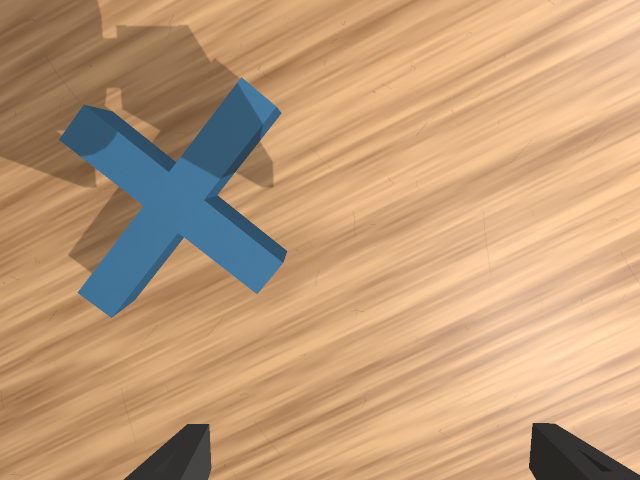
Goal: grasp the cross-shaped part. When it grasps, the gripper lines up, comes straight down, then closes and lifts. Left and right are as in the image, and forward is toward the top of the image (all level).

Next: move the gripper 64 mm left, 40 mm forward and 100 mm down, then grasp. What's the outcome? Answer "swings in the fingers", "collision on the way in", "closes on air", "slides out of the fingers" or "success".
success

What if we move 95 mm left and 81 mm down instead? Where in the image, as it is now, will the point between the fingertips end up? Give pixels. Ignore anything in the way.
(88, 312)
